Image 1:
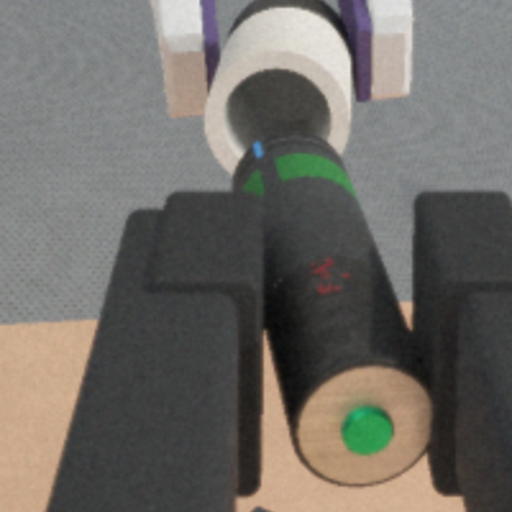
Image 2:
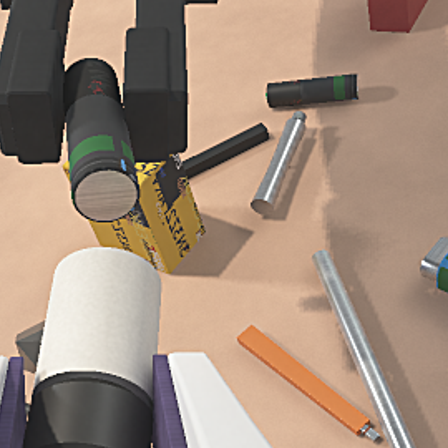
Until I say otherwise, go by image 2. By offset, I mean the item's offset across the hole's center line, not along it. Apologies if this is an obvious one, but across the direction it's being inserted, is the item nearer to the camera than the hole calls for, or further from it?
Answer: further
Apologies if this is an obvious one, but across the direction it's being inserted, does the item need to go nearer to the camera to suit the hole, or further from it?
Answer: nearer
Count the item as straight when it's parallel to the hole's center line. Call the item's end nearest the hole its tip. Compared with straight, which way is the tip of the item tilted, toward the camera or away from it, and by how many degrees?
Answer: Toward the camera, 10°
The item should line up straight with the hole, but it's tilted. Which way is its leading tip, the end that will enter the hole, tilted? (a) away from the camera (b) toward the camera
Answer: b
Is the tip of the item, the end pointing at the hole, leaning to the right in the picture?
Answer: Yes
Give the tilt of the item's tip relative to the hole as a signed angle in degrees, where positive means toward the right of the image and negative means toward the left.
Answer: +10°
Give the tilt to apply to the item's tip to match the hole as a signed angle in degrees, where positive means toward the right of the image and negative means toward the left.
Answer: -10°
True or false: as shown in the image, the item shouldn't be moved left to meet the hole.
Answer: True
